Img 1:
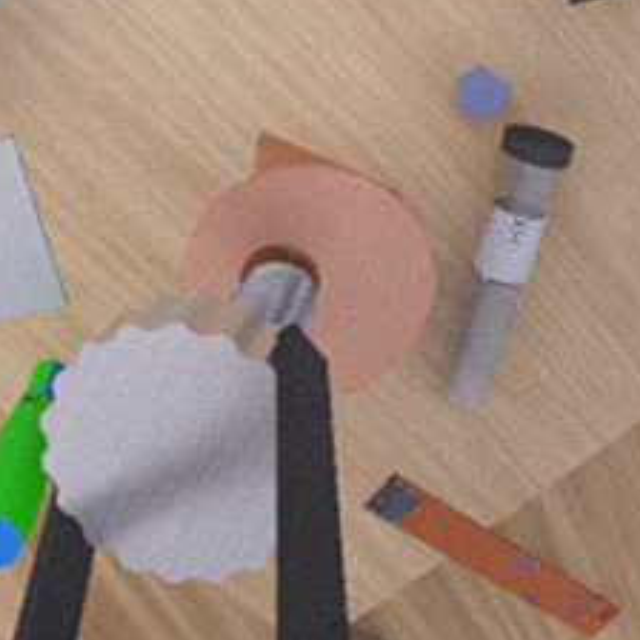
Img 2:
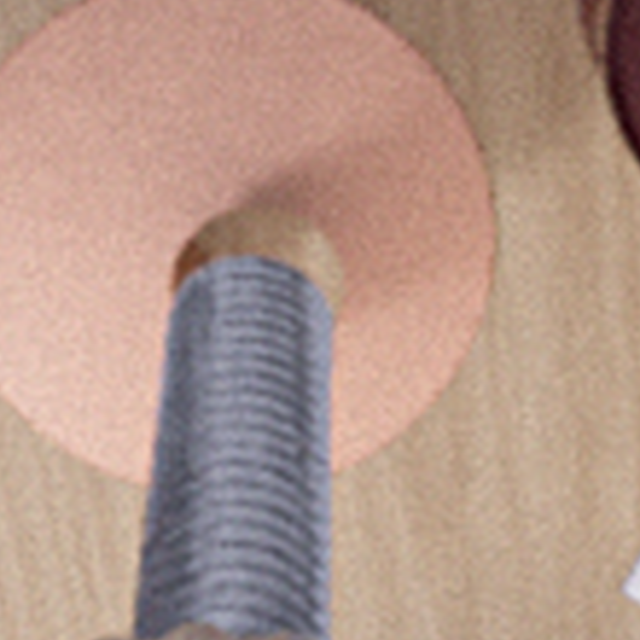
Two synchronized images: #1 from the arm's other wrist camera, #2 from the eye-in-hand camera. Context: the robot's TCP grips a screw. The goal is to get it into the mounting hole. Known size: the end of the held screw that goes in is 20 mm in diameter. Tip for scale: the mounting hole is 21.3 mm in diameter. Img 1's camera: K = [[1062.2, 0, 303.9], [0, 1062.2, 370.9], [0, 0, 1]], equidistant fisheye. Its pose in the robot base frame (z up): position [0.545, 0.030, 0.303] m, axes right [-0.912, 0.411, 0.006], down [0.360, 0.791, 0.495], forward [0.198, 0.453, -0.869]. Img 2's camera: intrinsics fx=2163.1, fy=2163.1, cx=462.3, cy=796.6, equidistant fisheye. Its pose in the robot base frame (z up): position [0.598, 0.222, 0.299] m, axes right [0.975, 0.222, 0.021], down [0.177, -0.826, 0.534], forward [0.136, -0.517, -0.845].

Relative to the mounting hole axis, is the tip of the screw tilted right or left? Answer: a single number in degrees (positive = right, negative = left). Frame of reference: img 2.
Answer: -4

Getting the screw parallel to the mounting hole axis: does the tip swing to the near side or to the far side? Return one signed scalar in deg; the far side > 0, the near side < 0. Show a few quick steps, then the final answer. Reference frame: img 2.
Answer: Tip at (250,321)
50 mm back along its center line: (233,598)
If it were straight, that would be at (215,497)
The difference has a component of 102.4 px to the far side
At about 9.21 px/mm, that's 102.4 / 9.21 = 11.1 mm
Its back end leans asin(11.1 / 50) = 13° that way, so its tip points to the near side
So: +13
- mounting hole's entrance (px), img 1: (279,281)
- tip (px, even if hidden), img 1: (278,298)
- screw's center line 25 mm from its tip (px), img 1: (259,326)
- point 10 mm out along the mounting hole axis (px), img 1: (279,297)
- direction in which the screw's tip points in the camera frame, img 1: [0.15, -0.33, 0.93]
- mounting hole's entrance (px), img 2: (257,289)
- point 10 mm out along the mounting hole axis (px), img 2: (251,316)
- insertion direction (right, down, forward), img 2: [-0.02, -0.53, 0.84]
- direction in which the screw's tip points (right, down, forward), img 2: [-0.04, -0.72, 0.70]
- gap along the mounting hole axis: 10.9 mm
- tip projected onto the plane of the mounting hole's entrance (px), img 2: (256,291)
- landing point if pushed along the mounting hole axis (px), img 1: (279,280)
